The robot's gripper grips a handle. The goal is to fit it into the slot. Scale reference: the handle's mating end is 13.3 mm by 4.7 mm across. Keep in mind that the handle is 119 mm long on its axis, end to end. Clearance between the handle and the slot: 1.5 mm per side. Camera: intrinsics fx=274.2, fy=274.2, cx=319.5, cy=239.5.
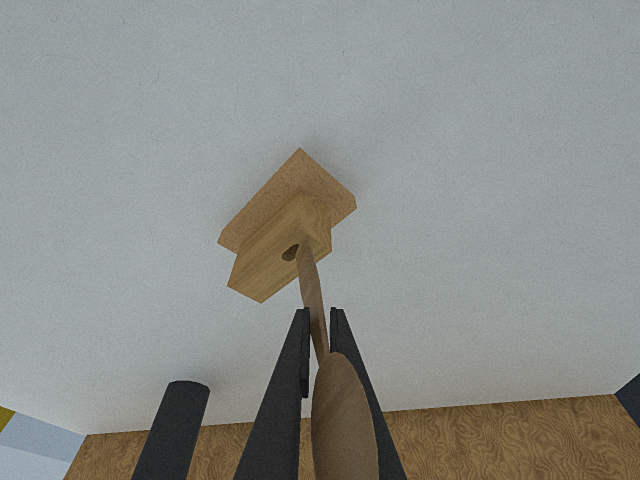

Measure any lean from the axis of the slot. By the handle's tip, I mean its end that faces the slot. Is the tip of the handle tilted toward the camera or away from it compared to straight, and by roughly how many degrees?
Away from the camera, 15°

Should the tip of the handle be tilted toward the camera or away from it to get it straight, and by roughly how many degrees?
Toward the camera, 15°

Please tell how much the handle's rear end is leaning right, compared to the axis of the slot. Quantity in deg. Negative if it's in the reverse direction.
7

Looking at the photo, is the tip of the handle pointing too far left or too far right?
It's pointing too far left.

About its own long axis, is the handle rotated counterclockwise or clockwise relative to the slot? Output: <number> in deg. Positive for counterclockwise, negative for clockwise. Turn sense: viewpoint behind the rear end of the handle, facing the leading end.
17

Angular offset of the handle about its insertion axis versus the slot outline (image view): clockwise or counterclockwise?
counterclockwise

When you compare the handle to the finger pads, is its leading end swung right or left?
left

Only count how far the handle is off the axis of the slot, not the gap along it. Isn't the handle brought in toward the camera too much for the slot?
Yes

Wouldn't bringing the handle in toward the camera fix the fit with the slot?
No

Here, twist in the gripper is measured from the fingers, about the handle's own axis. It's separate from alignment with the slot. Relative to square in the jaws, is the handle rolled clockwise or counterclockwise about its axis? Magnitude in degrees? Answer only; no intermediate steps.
25 degrees clockwise
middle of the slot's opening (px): (292, 253)
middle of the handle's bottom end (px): (302, 245)
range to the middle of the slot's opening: 16.2 cm
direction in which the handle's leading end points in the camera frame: [-0.15, -0.45, 0.88]
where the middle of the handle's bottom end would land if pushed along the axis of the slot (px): (302, 243)
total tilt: 16 degrees
